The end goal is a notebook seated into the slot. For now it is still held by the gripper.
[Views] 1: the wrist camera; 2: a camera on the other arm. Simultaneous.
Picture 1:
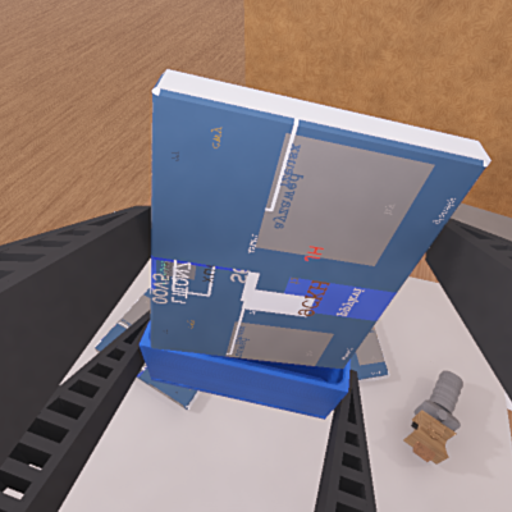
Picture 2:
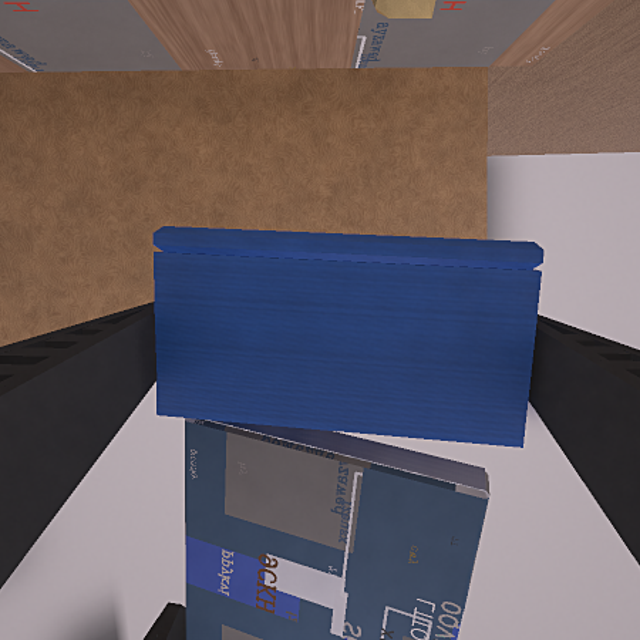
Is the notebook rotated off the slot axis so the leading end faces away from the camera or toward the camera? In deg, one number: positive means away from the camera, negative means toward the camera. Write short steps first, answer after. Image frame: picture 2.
Leading end at (330, 440)
50 mm back along its center line: (314, 601)
If it were straight, that would be at (322, 625)
The difference has a component of 21.6 px away from the camera
At about 3.29 px/mm, that's 21.6 / 3.29 = 6.6 mm
Its tail end leans asin(6.6 / 50) = 8° that way, so its leading end points toward the camera
Answer: -8
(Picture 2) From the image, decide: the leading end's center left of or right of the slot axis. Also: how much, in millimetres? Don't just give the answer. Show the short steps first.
Leading end at (330, 440), slot at (337, 414)
Gap along the axis ≈ 5.3 mm
Pushed straight in, it lands at (330, 419)
Its miss has a component of 6.5 px left
Scale that way ≈ 4.17 px/mm
Offset = 6.5 / 4.17 = 1.6 mm
Answer: 1.6 mm left
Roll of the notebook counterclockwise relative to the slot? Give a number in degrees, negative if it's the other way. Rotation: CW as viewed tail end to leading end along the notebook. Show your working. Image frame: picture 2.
Across its leading end, its midline runs from (195, 406) to (487, 479)
Matched to the slot, that would run from (184, 417) to (485, 464)
So it's rolled about 9° counterclockwise
Answer: 9
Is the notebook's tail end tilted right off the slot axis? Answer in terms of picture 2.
No
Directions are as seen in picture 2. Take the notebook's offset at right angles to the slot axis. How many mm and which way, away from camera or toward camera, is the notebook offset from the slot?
2.9 mm toward the camera.
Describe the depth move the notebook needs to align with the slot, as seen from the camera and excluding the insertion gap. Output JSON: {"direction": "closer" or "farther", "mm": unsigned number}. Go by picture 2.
{"direction": "farther", "mm": 2.9}
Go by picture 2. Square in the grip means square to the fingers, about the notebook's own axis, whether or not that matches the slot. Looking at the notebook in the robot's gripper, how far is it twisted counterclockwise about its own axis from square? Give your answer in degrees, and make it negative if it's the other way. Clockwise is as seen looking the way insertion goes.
2
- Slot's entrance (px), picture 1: (249, 345)
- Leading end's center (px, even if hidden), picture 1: (251, 348)
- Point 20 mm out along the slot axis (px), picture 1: (253, 323)
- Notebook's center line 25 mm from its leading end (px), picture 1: (264, 312)
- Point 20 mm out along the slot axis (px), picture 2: (334, 490)
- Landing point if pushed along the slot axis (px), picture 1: (250, 353)
